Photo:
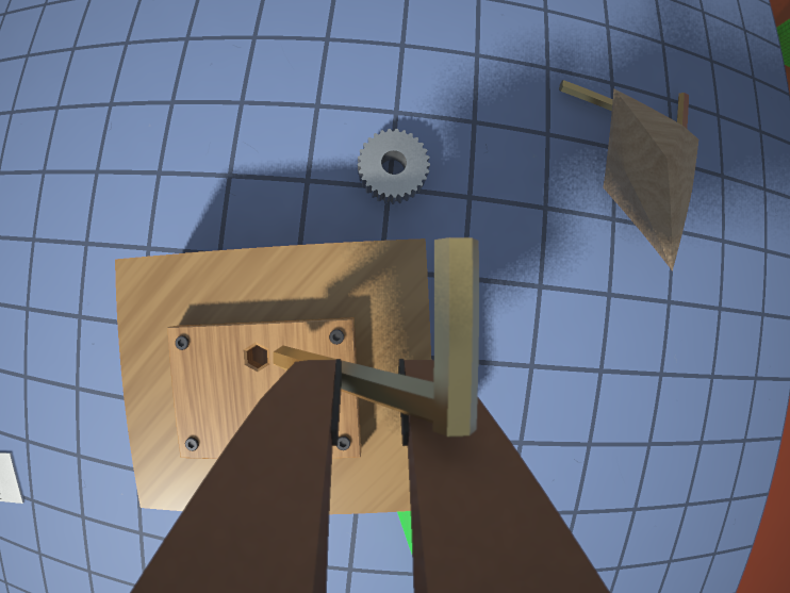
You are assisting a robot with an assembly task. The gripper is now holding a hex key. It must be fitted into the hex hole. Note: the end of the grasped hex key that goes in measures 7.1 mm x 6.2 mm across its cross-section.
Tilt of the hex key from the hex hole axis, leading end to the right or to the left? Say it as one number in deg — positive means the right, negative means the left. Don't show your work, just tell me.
-31
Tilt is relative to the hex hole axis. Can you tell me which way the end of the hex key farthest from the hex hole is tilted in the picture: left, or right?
Right
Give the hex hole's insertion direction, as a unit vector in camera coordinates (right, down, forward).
[0.00, 0.00, 1.00]
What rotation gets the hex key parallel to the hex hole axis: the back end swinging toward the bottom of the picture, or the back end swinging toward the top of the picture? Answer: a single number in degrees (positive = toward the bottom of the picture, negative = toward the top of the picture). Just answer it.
0
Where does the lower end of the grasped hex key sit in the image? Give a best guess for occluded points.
[282, 357]
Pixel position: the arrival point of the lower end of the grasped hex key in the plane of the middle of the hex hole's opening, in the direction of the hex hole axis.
[289, 352]
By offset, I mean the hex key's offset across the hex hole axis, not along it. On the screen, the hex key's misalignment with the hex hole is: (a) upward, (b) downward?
(a) upward
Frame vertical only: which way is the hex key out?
Toward the top
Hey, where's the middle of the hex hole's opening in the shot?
[256, 357]
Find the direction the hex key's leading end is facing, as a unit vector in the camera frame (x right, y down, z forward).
[-0.52, 0.00, 0.86]
